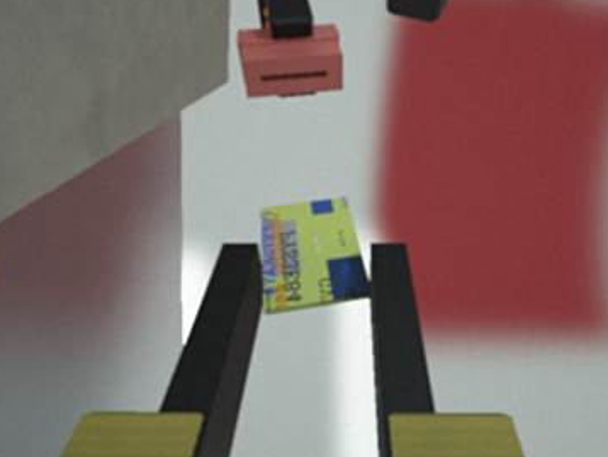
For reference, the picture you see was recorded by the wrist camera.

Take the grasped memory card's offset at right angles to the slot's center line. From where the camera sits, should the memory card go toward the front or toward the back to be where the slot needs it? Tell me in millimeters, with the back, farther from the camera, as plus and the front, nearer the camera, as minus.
-11 mm
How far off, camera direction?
11 mm too far from the camera.
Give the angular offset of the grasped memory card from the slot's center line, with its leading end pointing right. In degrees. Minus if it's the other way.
0
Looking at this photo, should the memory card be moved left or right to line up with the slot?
It should be moved right.
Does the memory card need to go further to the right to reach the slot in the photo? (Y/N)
Y
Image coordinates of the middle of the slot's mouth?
[294, 76]
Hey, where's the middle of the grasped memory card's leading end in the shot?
[304, 204]
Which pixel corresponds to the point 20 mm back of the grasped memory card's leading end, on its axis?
[312, 261]
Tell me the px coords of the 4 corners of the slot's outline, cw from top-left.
[260, 76], [326, 70], [327, 76], [261, 82]
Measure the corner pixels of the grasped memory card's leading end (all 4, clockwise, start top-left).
[260, 207], [346, 196], [346, 201], [261, 212]
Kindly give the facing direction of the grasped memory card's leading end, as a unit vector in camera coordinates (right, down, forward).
[-0.18, -0.64, 0.75]
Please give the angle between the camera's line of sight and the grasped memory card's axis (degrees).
44
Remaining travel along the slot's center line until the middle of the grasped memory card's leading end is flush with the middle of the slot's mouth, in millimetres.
56 mm
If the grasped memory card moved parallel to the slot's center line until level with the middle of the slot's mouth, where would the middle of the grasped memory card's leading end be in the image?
[289, 104]
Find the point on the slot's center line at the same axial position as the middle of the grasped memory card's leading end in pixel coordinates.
[312, 171]
